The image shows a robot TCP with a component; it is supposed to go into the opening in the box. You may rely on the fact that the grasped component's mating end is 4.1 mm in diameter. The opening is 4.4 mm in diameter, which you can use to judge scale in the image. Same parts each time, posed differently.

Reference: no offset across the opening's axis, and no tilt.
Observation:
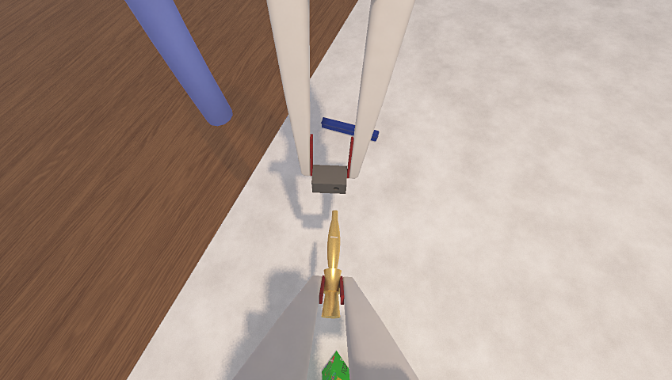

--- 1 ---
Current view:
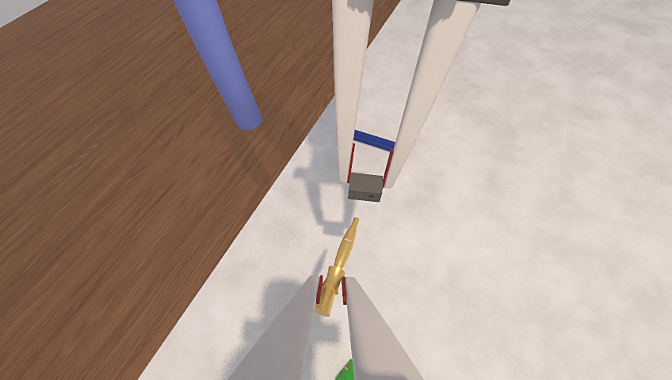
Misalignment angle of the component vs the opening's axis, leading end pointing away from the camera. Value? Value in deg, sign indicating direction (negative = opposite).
7
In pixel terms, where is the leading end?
(356,218)
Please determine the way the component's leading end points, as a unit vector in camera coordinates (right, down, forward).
[0.34, -0.71, 0.61]

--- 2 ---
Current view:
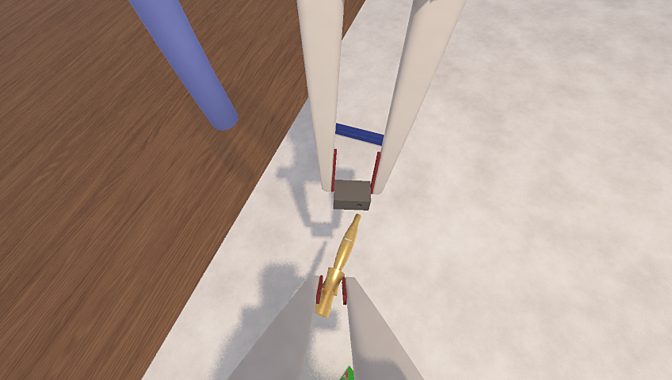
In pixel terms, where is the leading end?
(358,215)
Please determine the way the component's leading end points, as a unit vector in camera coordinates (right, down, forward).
[0.37, -0.79, 0.48]
